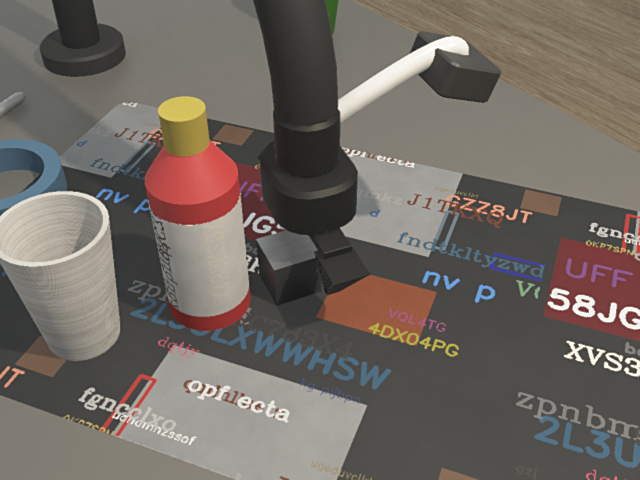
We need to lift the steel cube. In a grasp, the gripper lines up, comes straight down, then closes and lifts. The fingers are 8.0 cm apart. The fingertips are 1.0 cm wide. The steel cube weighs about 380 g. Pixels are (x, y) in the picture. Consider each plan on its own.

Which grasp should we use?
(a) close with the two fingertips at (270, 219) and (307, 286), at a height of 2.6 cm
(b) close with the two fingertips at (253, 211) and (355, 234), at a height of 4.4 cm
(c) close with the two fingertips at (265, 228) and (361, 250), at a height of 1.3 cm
(a)

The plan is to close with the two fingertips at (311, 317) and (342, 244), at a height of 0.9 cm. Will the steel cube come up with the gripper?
No

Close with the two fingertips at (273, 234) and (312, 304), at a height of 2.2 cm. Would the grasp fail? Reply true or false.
false

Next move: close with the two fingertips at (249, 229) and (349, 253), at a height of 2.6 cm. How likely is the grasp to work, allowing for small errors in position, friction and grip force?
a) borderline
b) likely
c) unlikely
c

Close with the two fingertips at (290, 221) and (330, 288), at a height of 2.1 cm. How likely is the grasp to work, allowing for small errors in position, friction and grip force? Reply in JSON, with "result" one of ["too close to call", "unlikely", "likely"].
{"result": "likely"}
